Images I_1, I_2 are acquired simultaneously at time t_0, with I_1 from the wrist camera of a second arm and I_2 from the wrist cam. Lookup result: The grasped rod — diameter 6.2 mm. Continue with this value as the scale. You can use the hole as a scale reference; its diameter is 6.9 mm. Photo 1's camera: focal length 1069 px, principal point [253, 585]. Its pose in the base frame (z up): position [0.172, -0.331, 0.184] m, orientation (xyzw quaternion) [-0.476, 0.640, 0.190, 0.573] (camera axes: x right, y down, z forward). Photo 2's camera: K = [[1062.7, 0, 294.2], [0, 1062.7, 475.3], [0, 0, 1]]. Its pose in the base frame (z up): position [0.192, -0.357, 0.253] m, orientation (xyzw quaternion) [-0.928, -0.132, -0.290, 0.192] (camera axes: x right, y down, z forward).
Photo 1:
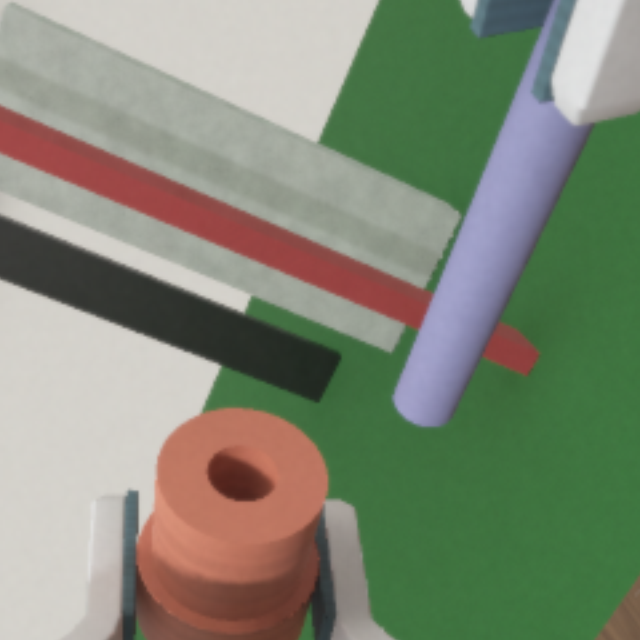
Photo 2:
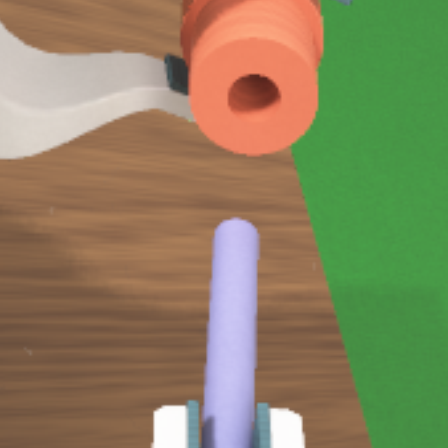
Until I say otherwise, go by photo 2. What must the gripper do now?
Tilt the grasped rod's back end 2° right and 2° towards the camera, pivoting on its tip. Shift the grasped rod 2.8 mm right and 18.4 mm towards the camera. Then push it straight in.
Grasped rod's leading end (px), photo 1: [424, 402]
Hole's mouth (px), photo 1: [242, 473]
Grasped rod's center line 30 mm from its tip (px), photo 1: [544, 132]
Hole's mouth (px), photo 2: [254, 98]
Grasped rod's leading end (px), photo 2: [236, 236]
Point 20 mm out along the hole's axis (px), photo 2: [257, 192]
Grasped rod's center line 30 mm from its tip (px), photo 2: [229, 398]
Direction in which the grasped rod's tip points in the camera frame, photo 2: [0.00, -0.80, 0.60]
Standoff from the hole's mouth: 4.7 mm
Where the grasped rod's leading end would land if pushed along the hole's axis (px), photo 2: [236, 215]
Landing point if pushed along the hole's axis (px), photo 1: [412, 434]
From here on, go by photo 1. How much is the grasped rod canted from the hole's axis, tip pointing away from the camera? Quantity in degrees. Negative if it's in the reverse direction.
0
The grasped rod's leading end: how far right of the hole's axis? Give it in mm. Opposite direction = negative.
15.2
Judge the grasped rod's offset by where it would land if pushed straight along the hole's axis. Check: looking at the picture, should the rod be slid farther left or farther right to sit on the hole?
Farther left
